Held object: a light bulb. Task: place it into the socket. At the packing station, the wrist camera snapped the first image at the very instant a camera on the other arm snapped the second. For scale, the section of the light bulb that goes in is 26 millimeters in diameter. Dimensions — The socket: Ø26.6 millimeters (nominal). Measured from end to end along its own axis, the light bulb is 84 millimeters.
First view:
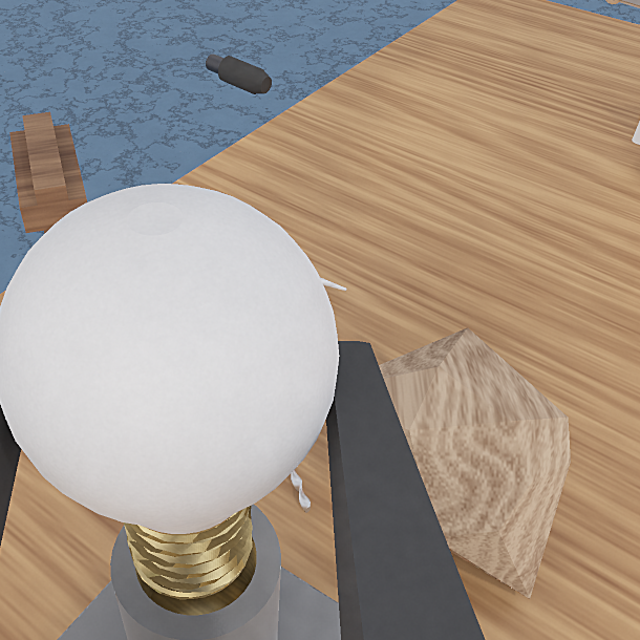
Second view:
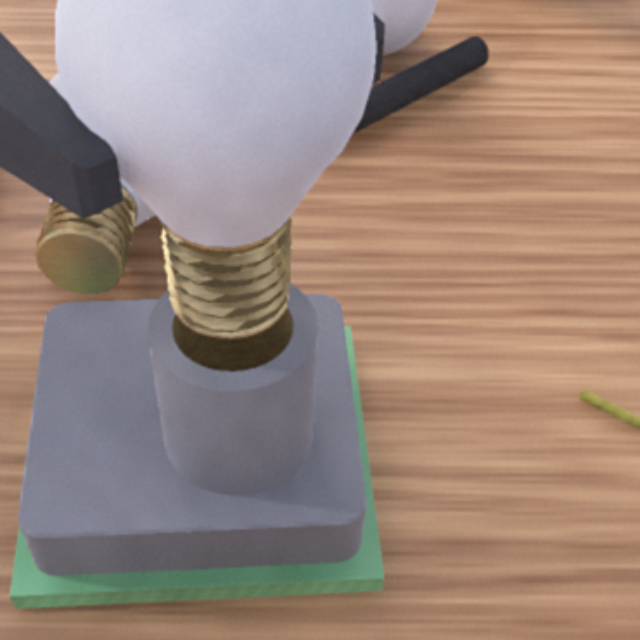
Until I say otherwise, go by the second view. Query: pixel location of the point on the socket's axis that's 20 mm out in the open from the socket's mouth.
x=229, y=257
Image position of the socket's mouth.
x=233, y=325
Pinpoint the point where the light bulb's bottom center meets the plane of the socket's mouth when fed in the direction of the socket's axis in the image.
x=231, y=321
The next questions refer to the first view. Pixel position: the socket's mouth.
x=196, y=557
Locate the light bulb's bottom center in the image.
x=191, y=545
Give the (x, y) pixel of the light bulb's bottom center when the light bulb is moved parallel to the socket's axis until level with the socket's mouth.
x=193, y=562
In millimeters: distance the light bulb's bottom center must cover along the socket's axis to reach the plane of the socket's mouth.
7.2 mm
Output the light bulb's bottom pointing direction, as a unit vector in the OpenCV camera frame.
[0.00, 0.70, 0.71]
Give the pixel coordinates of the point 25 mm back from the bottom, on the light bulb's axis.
x=183, y=475
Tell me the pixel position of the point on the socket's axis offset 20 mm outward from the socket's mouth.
x=190, y=506
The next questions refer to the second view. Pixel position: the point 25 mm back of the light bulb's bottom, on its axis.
x=225, y=205
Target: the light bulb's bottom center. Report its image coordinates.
x=230, y=298
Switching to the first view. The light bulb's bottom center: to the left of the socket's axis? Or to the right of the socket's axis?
Left
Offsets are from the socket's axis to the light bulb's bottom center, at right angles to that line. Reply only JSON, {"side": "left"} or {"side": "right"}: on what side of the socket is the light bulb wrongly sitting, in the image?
{"side": "left"}
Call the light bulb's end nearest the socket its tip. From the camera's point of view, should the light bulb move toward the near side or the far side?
Toward the far side.
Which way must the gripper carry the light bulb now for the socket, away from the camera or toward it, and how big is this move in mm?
Away from the camera, 1.1 mm.
